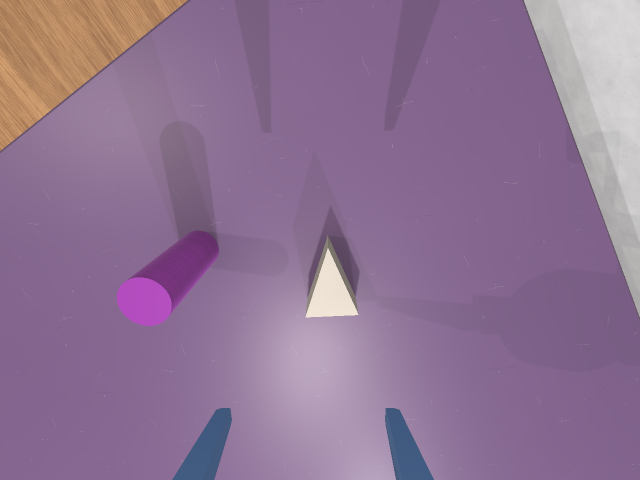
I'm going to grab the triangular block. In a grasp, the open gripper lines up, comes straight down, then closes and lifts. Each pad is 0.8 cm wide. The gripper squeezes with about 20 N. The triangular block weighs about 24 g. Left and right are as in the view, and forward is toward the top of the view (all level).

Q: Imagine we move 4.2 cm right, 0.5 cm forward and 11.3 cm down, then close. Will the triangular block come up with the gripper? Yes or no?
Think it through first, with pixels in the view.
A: Open fingertips: (327, 286) and (417, 285)
Their height above the table: 1.2 cm
Way in: a finger hits the triangular block at (322, 291).
Answer: No

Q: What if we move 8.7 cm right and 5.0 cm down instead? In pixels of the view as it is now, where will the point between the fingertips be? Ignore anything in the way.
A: (466, 344)

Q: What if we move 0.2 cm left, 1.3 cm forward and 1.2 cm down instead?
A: (303, 370)

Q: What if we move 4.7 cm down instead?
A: (312, 346)

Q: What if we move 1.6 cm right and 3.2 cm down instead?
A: (341, 364)

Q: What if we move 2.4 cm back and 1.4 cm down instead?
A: (309, 429)

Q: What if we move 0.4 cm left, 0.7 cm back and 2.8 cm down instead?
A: (303, 380)

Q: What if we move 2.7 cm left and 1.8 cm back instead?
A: (248, 443)

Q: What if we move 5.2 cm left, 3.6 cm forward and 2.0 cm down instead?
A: (194, 315)
